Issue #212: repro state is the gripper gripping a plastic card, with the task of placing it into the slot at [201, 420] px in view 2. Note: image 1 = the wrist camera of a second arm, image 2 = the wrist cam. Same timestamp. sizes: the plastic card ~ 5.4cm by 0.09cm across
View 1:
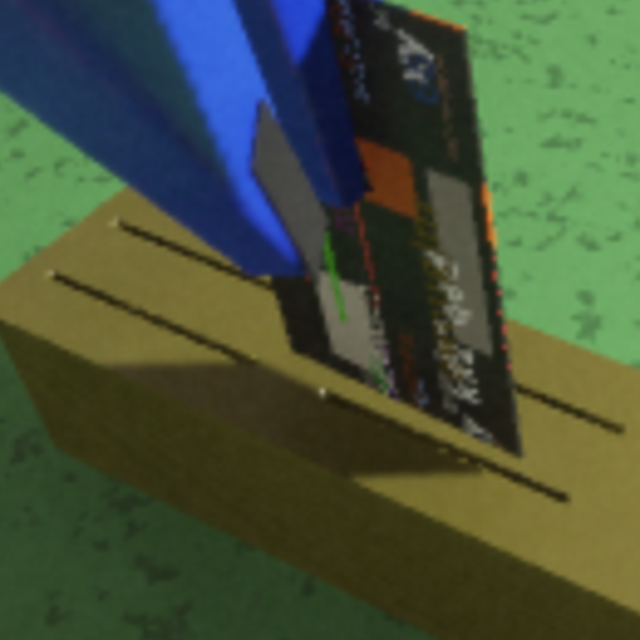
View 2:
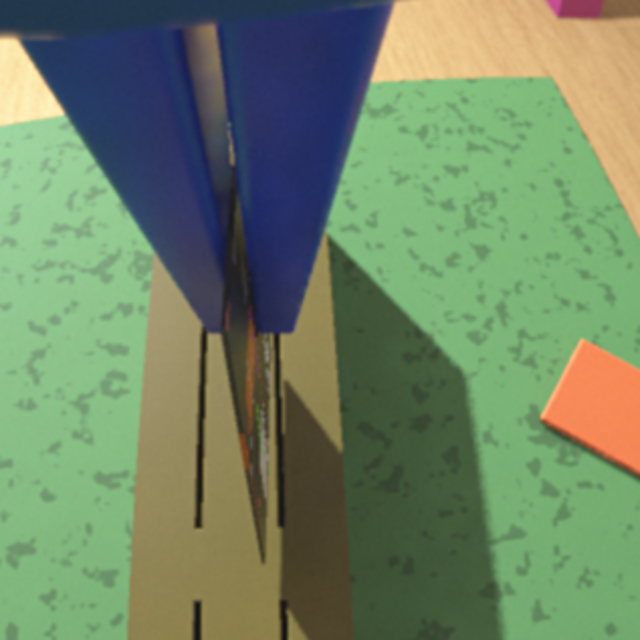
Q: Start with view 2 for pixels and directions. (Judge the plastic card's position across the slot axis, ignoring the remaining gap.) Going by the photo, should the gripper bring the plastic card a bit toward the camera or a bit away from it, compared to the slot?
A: A bit away from the camera, 12 mm.
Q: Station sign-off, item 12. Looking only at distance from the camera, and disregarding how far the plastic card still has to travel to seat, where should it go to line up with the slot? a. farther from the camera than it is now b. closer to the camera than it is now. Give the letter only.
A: a
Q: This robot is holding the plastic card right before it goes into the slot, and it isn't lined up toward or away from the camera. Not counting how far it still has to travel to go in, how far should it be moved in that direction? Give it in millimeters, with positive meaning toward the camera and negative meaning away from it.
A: -12 mm
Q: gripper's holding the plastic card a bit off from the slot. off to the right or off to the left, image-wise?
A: to the right
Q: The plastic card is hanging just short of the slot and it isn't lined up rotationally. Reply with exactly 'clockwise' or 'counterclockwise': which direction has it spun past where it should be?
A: clockwise
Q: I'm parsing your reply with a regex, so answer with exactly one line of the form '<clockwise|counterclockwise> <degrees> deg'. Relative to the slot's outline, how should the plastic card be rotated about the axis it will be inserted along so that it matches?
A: counterclockwise 2.2 deg
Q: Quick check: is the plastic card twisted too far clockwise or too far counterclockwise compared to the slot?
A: clockwise
